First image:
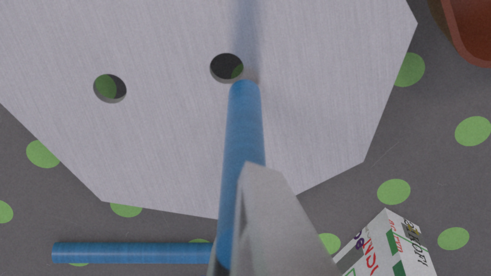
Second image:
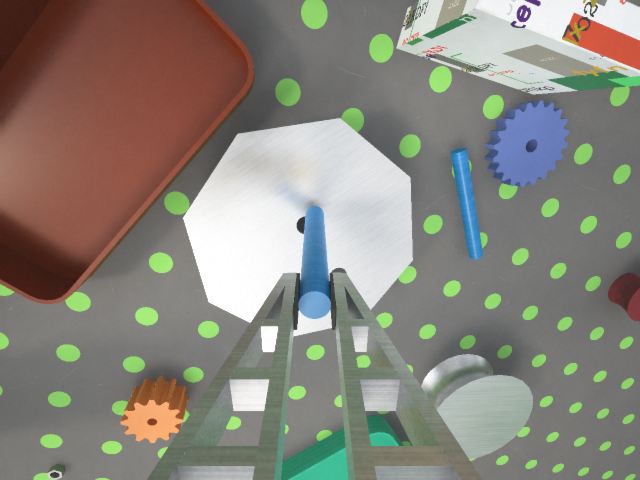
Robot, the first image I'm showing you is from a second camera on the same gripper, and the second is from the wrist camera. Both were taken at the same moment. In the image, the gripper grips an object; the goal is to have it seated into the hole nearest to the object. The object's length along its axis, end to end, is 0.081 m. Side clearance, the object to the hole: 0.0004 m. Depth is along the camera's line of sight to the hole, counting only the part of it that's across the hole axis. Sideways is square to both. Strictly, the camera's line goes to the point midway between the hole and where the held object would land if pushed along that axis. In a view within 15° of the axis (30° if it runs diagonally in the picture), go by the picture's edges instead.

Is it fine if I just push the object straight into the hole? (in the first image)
No. Tilt the object's tail end 9.7° farther from the camera, pivoting on its tip. Shift the object 5.9 mm left and 5.9 mm closer to the camera. Then push it straight in.
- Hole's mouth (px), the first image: (226, 68)
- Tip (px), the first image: (244, 94)
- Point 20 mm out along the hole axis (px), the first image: (223, 100)
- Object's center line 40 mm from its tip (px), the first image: (244, 149)
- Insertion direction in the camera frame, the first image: [0.01, -0.55, 0.84]
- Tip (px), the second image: (314, 214)
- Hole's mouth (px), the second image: (305, 225)
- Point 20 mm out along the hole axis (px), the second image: (311, 238)
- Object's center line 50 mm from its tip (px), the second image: (314, 257)
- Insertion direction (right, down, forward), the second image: [-0.16, -0.35, 0.92]
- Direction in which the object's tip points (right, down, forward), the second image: [0.00, -0.40, 0.92]
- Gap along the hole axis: 5.0 mm
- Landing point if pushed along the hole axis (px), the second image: (313, 212)
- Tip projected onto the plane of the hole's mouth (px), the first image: (244, 86)
